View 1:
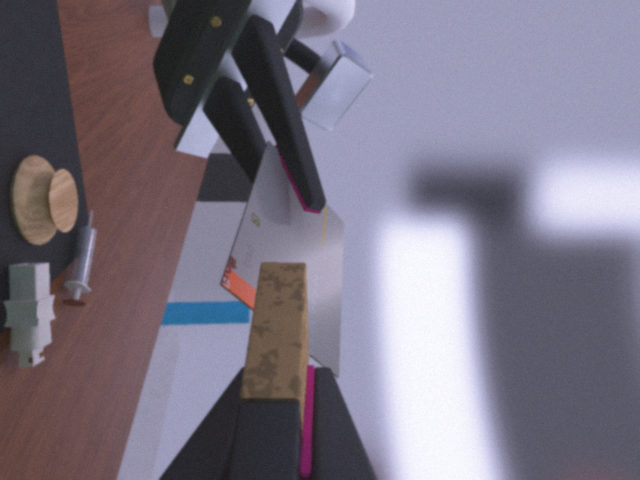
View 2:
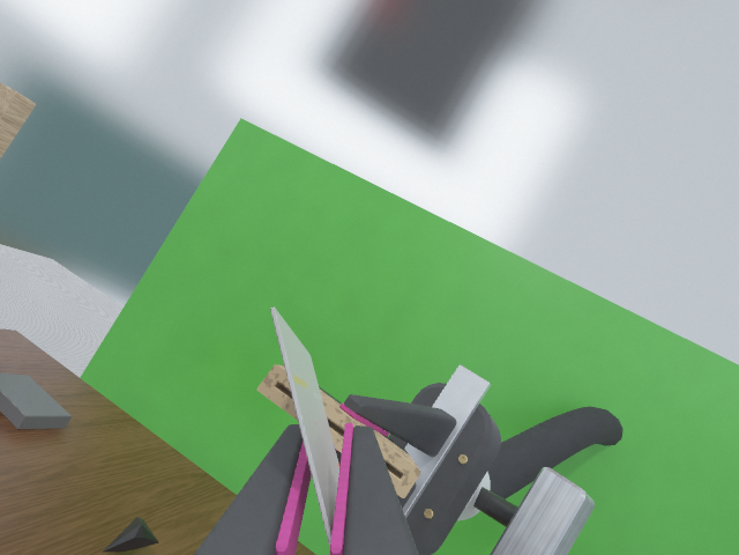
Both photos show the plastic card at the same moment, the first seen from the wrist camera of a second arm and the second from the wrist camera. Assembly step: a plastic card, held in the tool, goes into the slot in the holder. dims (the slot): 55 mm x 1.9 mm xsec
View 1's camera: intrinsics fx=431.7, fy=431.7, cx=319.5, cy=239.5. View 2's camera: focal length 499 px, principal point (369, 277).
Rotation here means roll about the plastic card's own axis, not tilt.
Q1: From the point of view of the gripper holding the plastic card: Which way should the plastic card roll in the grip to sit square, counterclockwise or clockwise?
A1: clockwise
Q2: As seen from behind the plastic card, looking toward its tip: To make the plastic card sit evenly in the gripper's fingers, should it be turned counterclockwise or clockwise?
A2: clockwise
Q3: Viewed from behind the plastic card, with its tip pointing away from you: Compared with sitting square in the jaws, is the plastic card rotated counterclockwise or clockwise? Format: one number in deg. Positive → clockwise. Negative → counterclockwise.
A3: -18
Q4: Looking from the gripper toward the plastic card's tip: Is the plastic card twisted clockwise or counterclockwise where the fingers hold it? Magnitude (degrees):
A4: counterclockwise, 18°
